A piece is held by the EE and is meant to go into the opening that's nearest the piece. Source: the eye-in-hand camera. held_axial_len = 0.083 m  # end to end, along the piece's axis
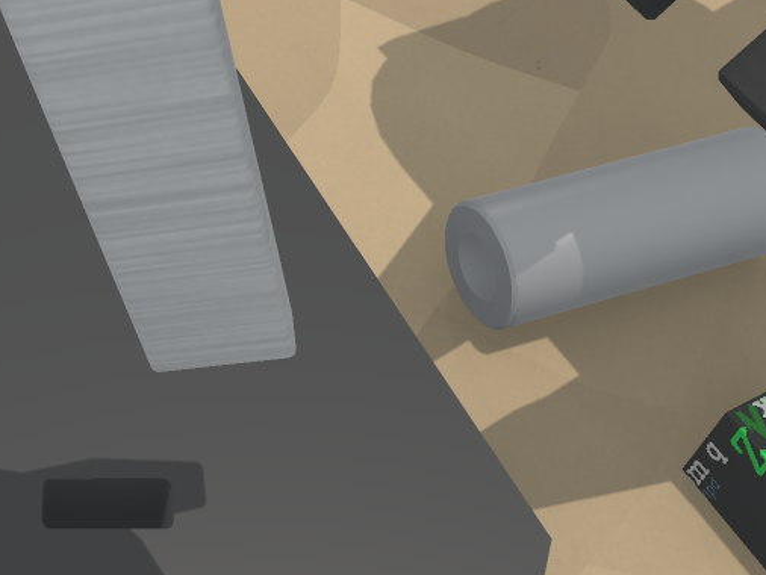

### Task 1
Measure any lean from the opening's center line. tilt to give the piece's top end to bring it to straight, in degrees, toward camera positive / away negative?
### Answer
-8°
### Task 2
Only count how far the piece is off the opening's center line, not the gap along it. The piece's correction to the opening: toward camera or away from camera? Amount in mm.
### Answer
Toward camera, 5.2 mm.
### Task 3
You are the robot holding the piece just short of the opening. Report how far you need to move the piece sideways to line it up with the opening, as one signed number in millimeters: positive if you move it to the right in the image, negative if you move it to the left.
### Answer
-8.4 mm
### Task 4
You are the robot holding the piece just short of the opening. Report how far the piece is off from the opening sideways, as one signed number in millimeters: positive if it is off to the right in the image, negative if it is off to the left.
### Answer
+8.4 mm
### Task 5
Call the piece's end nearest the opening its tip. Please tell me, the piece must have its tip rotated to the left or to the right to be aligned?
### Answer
To the left.
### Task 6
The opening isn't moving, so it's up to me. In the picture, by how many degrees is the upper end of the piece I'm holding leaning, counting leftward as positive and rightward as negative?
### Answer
14°
